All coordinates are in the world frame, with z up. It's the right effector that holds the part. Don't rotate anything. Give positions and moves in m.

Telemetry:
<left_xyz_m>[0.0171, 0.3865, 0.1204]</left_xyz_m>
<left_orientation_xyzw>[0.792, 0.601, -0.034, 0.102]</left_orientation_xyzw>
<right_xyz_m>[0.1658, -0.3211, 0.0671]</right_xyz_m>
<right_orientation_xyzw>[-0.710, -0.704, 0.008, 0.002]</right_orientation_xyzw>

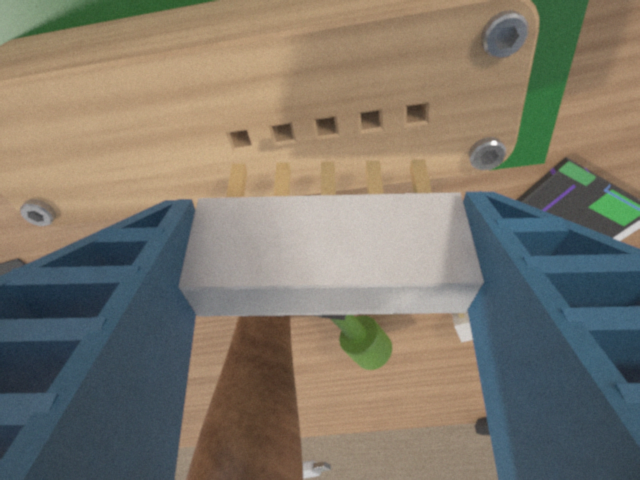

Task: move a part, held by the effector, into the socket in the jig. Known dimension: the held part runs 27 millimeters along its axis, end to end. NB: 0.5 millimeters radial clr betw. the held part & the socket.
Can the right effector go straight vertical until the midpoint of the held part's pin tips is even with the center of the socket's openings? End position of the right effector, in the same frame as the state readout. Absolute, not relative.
[0.1658, -0.3211, 0.0623]
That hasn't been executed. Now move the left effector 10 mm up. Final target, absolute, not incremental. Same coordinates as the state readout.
[0.0171, 0.3865, 0.1304]
